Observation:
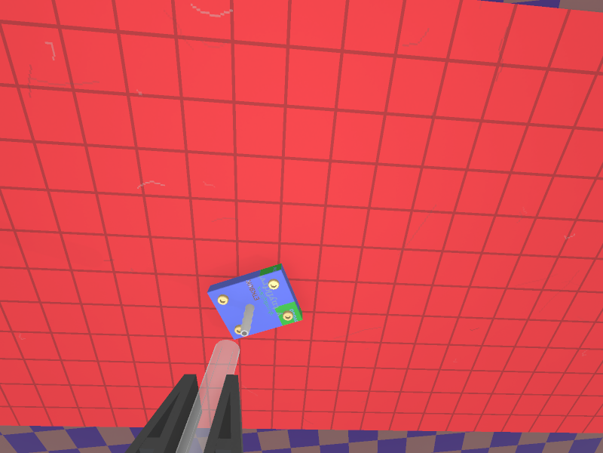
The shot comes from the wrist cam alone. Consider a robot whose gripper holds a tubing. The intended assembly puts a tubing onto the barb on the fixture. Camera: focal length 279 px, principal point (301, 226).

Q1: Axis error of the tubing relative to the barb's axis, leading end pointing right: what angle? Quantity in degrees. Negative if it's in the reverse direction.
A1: 2
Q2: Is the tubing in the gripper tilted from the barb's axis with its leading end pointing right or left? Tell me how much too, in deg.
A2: right, 2°
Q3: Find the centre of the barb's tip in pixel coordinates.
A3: (244, 333)
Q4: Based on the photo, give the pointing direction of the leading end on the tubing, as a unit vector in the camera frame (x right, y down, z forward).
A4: [0.00, -0.37, 0.93]
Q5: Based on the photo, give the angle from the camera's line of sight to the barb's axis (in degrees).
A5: 45°
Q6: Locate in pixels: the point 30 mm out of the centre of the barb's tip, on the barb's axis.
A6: (228, 405)
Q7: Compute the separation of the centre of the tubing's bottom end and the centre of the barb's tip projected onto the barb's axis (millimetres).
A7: 8 mm
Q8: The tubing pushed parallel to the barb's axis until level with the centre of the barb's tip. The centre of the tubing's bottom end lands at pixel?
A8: (231, 333)
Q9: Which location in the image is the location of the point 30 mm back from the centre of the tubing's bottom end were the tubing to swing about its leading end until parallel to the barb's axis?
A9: (204, 433)
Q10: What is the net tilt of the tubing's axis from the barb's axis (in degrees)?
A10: 2°
